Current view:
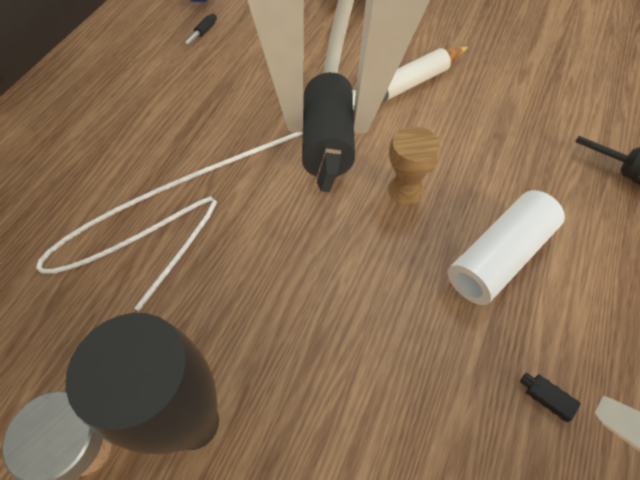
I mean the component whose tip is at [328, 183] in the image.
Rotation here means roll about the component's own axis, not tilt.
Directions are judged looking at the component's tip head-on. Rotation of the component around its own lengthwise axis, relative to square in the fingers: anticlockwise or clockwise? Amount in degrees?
clockwise, 10 degrees
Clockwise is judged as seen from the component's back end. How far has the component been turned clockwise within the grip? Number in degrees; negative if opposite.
-10
